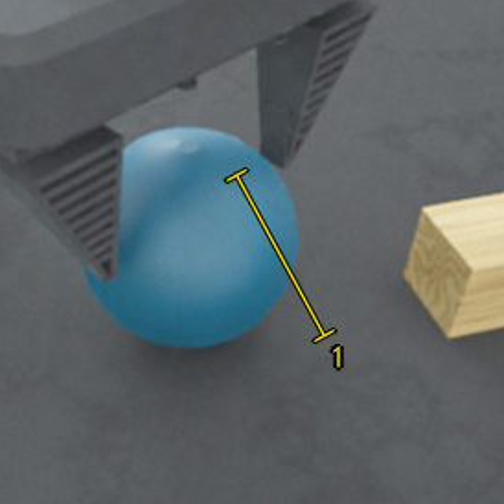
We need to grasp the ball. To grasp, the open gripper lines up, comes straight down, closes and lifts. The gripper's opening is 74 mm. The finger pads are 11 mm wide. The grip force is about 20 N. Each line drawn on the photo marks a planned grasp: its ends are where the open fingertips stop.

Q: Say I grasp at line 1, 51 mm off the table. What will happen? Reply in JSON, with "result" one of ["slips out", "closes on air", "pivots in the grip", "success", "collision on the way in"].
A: {"result": "collision on the way in"}
